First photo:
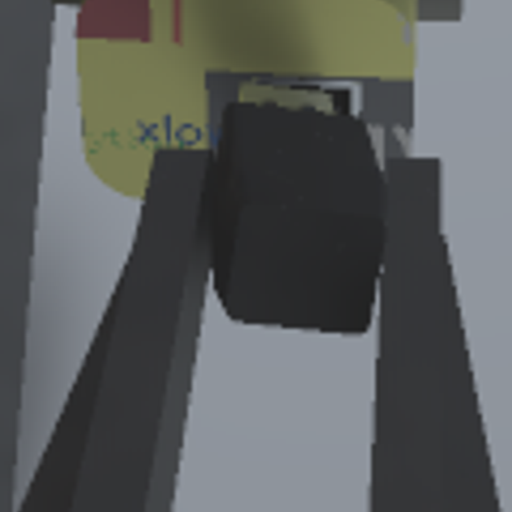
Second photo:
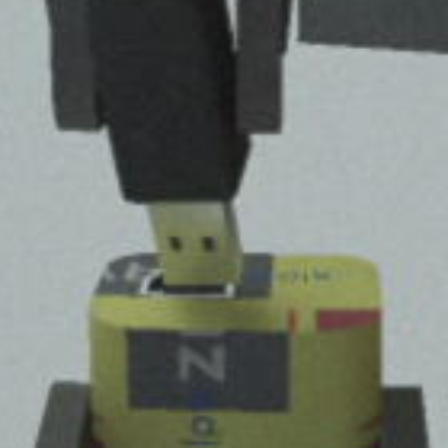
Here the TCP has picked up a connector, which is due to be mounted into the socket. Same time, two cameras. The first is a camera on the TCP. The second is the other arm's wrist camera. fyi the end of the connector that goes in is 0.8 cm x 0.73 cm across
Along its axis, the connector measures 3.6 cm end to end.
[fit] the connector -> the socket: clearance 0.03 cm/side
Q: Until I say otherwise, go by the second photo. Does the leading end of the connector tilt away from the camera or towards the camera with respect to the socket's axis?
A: away
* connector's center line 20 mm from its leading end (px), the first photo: (292, 198)
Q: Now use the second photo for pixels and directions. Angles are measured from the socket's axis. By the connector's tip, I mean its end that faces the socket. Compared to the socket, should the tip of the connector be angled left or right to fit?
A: Left.
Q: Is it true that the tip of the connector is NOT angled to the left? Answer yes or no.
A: yes
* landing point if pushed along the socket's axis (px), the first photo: (281, 109)
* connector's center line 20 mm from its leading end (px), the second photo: (176, 110)
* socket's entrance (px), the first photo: (305, 119)
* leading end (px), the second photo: (207, 265)
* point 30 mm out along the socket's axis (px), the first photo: (281, 337)
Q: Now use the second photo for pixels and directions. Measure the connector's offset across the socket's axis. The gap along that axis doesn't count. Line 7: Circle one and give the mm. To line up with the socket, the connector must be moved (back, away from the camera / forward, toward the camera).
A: Back, away from the camera, 1 mm
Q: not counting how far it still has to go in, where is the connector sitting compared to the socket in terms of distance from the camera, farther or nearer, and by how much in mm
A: nearer, 1 mm
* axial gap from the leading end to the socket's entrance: 2 mm
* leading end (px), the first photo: (279, 124)
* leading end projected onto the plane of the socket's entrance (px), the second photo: (207, 286)
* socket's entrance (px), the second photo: (188, 282)
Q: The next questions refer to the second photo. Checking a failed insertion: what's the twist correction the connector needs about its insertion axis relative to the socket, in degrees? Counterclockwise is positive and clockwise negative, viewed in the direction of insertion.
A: 8°
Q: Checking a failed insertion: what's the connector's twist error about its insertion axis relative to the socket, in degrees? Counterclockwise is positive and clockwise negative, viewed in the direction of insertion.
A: -8°
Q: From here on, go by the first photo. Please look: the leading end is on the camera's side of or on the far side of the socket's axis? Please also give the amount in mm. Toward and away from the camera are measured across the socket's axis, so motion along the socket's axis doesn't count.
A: 1 mm to the camera's side
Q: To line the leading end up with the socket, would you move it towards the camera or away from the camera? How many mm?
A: 1 mm away
